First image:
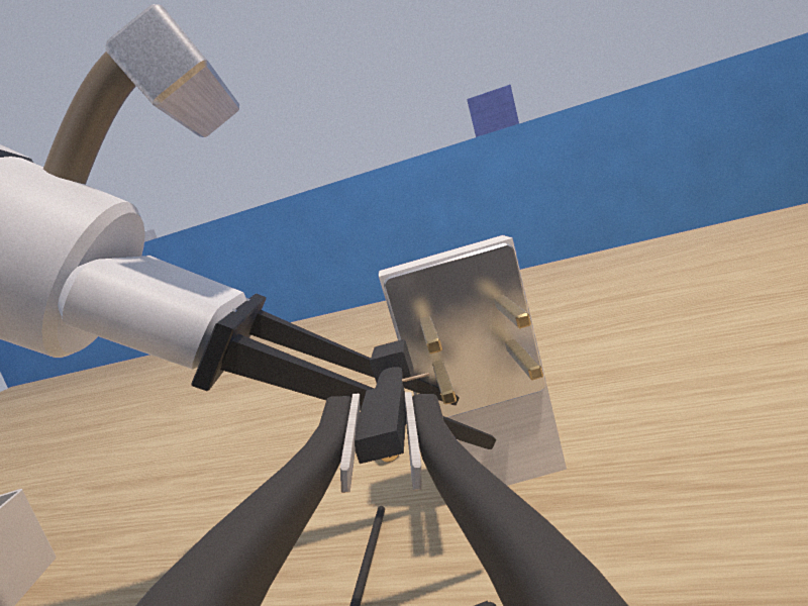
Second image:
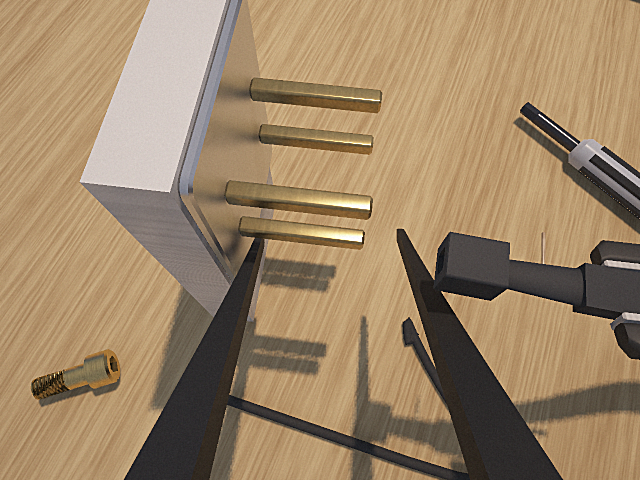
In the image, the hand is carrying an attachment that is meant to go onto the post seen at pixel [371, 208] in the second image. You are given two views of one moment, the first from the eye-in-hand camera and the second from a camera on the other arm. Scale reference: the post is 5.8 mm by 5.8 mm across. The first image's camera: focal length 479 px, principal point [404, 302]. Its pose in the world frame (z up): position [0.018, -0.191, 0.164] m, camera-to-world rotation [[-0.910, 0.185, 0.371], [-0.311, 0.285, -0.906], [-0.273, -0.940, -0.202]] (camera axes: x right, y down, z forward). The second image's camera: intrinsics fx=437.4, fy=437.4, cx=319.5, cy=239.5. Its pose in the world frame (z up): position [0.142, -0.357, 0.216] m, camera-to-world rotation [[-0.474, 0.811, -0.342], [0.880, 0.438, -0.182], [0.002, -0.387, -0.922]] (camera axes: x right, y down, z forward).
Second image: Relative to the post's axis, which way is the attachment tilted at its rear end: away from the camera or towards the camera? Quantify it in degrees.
2° towards

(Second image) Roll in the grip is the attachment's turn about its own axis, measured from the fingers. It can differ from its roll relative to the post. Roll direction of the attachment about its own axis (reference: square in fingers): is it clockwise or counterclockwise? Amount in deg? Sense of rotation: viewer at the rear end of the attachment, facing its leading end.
15° counterclockwise

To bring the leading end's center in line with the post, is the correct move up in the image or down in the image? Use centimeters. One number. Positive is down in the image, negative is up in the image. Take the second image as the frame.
-1.22

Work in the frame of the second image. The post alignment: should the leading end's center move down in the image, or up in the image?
up

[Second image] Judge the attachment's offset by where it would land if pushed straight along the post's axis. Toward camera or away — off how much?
12.4 mm toward the camera.

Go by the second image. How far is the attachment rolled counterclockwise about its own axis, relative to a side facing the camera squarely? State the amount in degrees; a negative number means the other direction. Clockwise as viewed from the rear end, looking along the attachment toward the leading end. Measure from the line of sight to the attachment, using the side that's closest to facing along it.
-22
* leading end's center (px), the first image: [393, 357]
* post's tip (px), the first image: [434, 346]
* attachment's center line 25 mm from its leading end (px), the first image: [389, 383]
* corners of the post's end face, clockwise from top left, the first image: [428, 343], [438, 340], [440, 350], [431, 352]
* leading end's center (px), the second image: [441, 261]
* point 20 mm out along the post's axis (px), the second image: [441, 216]
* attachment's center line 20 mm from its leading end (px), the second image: [519, 276]
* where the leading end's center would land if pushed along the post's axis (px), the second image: [369, 252]
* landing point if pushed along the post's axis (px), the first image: [392, 343]
